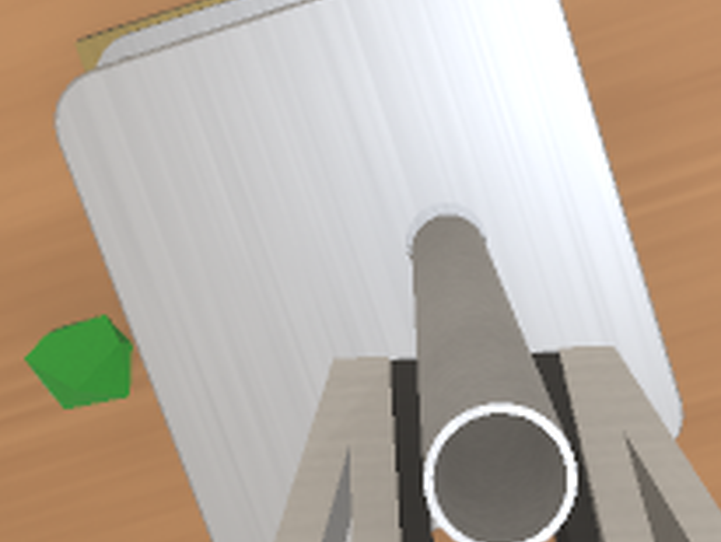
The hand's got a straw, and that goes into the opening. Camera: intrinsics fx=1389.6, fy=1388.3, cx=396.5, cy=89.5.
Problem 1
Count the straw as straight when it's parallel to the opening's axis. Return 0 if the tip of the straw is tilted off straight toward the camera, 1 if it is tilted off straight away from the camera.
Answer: 1
